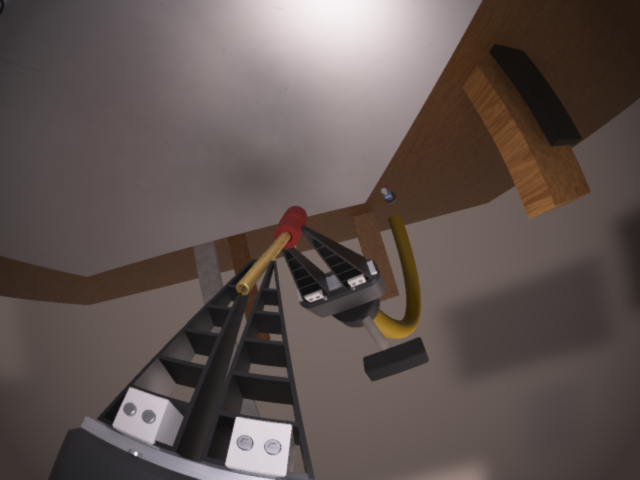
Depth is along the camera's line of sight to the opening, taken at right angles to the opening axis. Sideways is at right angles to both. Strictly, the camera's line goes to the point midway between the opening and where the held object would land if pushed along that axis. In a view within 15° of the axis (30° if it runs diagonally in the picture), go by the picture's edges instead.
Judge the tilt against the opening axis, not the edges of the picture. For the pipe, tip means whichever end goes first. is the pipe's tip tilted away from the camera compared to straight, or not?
no
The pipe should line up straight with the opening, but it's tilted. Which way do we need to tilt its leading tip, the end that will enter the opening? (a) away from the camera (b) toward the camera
a
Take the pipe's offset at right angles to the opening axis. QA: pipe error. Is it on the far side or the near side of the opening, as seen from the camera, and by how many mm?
Near side, 1.5 mm
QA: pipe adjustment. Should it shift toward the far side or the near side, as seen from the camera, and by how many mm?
Far side, 1.5 mm
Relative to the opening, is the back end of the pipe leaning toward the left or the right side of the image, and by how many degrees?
Toward the left side, 6 degrees
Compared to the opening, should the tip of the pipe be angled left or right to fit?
Left.
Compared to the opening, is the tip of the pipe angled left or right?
Right.
